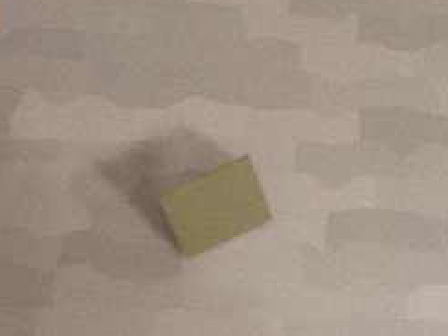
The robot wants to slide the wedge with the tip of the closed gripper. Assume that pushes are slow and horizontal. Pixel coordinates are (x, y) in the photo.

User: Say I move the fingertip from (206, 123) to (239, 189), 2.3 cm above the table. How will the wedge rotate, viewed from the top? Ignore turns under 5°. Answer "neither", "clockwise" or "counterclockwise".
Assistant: clockwise

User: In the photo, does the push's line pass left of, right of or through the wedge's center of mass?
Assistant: Right of it

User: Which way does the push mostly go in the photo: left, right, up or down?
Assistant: down
